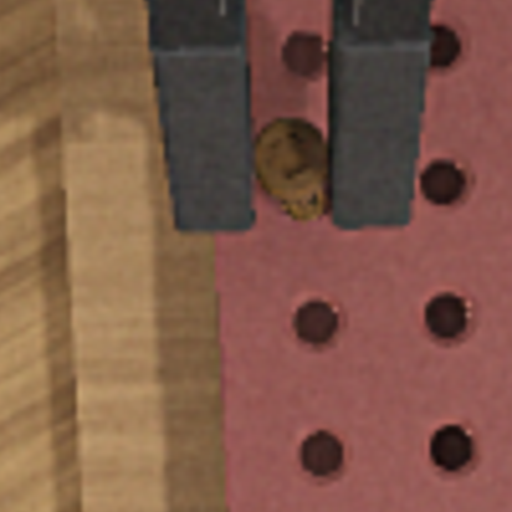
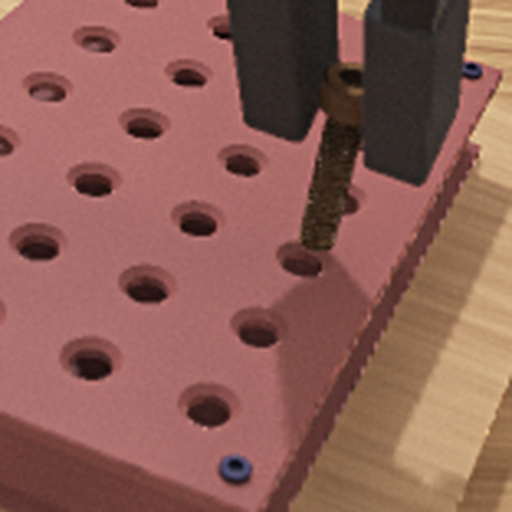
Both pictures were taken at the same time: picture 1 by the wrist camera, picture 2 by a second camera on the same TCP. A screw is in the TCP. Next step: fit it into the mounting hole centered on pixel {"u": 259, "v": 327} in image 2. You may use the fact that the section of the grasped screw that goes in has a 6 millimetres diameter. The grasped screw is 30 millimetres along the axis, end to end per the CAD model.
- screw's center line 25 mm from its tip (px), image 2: (349, 107)
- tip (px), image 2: (316, 241)
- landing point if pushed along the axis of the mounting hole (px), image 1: (303, 203)
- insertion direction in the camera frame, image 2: [-0.18, 0.64, 0.74]
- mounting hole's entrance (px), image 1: (303, 49)

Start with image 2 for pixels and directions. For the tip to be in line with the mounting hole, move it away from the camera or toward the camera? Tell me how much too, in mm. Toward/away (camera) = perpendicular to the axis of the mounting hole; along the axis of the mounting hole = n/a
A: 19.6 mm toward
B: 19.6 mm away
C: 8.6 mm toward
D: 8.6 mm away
A

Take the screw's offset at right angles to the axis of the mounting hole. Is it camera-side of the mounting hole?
No.
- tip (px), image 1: (303, 200)
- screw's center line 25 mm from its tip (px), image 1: (292, 164)
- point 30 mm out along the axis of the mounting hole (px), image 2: (287, 161)
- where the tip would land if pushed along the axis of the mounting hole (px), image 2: (313, 252)

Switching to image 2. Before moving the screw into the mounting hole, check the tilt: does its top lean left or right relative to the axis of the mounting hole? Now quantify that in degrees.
right, 2°

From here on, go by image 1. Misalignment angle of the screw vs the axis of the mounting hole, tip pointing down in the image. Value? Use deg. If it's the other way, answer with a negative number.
0
